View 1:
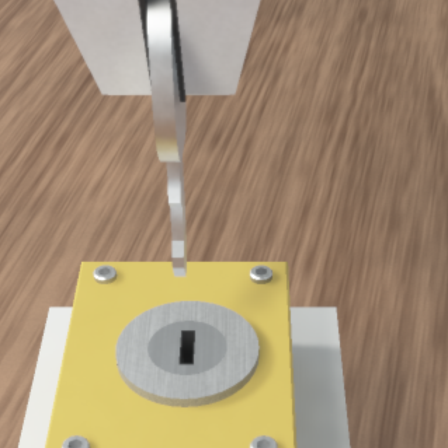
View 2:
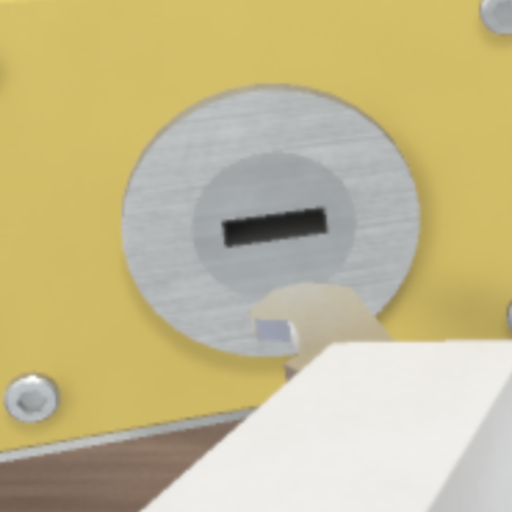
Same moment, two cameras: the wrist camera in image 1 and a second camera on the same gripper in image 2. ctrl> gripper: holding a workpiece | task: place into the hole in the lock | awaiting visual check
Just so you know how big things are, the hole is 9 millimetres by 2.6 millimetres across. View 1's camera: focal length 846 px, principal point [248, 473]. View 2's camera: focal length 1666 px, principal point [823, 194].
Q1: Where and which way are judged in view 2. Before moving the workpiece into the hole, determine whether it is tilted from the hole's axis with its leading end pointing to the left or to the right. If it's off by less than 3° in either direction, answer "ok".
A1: left
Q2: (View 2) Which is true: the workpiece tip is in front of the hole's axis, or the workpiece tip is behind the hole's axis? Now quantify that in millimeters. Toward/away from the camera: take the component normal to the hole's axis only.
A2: 0 mm
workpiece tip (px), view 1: [180, 273]
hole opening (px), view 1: [187, 347]
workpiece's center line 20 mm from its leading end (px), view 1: [174, 150]
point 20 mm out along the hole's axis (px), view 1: [180, 254]
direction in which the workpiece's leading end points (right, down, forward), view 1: [0.00, 0.76, 0.65]
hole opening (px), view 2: [275, 226]
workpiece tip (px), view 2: [291, 295]
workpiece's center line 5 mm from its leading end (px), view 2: [308, 318]
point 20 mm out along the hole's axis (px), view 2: [293, 316]
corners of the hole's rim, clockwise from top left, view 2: [221, 220], [324, 206], [328, 232], [225, 247]
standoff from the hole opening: 16 mm
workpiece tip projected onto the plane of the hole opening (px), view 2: [277, 224]
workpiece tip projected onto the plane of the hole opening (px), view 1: [186, 346]
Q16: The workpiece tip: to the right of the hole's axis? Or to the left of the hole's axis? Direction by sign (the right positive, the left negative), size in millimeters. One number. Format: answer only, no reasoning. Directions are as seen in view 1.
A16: 0
